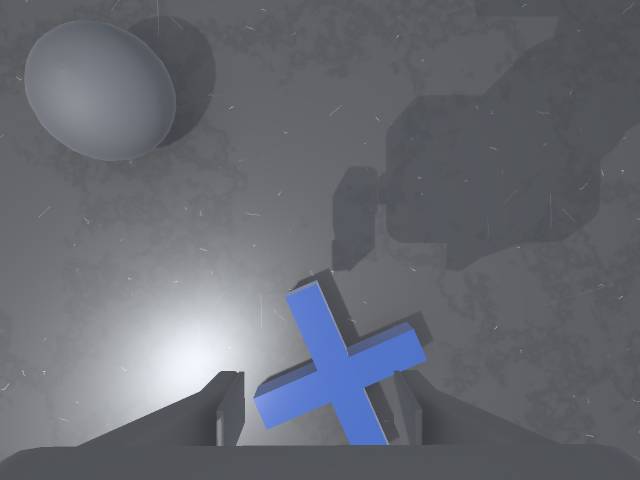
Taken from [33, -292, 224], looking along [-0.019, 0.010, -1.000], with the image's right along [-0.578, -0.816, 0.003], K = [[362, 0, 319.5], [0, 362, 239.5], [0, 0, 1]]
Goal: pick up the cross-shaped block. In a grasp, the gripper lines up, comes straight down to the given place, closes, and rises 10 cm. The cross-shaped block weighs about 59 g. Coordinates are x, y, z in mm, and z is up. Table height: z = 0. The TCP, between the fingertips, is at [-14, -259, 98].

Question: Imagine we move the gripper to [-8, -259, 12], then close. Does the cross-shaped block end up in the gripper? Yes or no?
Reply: Yes

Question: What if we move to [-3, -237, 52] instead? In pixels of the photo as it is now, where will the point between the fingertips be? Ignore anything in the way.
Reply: [267, 361]

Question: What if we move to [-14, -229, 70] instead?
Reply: [262, 406]

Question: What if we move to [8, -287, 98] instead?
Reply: [348, 300]

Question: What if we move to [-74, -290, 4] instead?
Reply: [417, 376]

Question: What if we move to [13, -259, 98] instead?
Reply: [275, 334]

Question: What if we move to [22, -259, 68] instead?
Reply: [271, 298]

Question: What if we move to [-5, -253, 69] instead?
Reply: [295, 356]

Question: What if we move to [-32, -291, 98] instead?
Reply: [422, 387]
